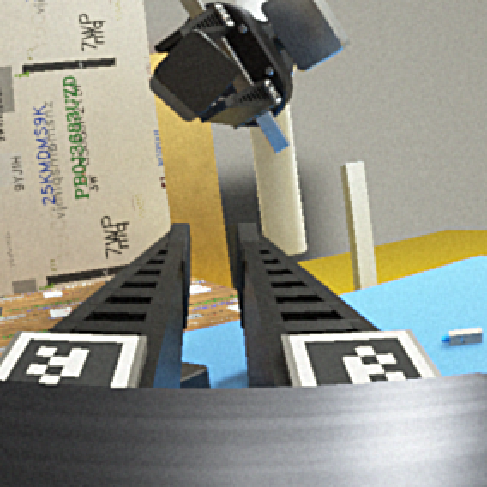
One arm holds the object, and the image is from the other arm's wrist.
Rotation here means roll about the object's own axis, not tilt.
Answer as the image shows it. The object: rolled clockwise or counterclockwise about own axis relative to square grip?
Counterclockwise

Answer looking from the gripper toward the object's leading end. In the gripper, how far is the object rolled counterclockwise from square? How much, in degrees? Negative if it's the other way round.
-16

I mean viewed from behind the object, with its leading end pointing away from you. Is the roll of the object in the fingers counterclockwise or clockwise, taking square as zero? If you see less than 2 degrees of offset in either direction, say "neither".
Clockwise
